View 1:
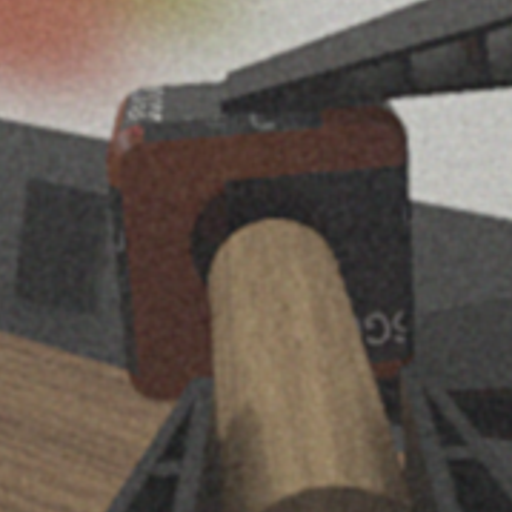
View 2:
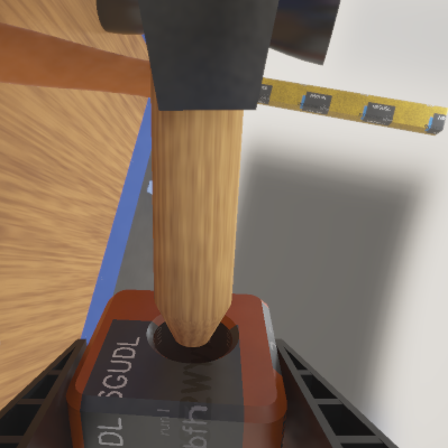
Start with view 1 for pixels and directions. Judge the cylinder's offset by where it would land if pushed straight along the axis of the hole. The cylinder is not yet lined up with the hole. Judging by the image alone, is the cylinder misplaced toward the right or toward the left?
Toward the right
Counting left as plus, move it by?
2.3 mm
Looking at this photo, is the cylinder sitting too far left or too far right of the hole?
It's sitting too far right.
